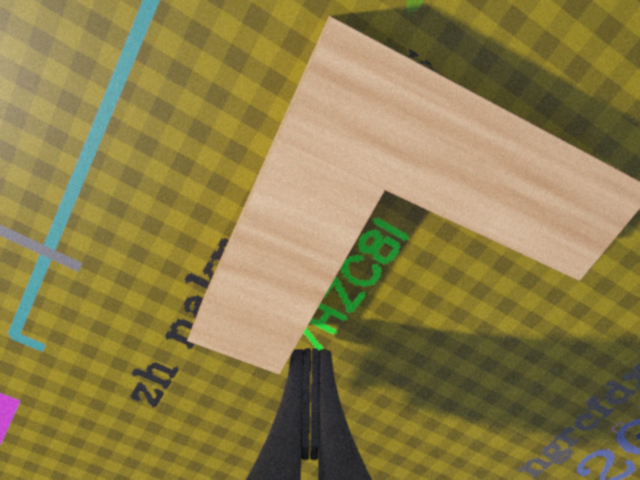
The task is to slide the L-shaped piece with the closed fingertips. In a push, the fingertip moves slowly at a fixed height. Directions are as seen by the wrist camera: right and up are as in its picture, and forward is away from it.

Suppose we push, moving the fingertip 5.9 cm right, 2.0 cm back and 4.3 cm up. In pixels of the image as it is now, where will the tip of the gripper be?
(546, 203)

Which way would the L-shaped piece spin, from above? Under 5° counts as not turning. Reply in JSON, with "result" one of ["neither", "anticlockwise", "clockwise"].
{"result": "anticlockwise"}
